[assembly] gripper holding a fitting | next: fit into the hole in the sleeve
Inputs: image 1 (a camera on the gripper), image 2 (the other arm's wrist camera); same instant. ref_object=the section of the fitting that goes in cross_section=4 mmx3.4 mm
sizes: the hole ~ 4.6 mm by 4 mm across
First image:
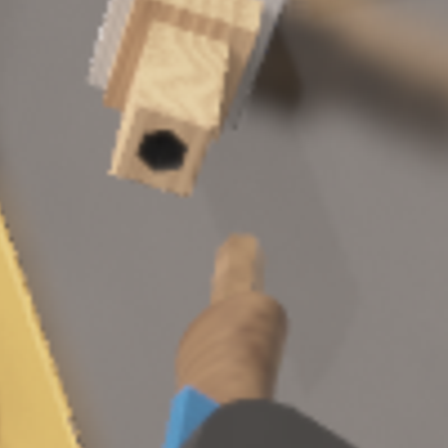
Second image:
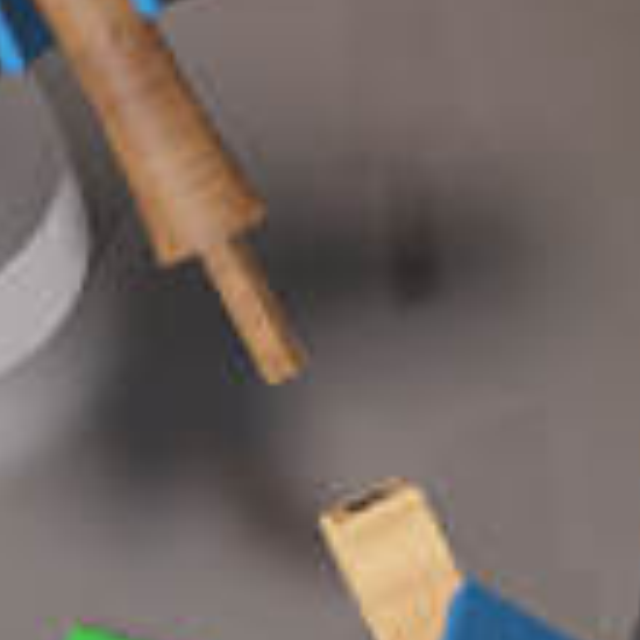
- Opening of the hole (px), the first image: (162, 151)
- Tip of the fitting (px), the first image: (241, 252)
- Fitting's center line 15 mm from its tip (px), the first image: (230, 356)
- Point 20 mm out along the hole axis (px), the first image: (136, 283)
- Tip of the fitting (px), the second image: (288, 373)
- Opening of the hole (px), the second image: (366, 501)
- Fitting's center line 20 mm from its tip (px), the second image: (181, 171)
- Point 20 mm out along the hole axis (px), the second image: (268, 292)
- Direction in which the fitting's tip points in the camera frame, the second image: [0.43, 0.87, 0.24]
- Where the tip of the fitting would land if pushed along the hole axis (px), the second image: (344, 490)
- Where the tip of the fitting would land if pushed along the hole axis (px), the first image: (251, 177)

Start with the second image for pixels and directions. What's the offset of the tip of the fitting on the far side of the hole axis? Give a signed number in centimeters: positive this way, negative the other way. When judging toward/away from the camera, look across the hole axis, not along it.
0.8

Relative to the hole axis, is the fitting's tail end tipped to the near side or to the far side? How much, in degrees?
0.3° to the near side

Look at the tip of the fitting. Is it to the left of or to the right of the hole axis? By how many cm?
0.1 cm left

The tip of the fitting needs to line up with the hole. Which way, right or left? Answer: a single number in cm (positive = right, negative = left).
0.1

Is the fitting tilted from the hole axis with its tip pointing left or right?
Right

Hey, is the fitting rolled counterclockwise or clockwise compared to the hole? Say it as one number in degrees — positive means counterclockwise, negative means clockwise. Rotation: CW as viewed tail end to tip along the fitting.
-18.3

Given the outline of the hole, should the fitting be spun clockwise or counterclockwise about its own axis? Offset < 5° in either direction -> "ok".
Counterclockwise
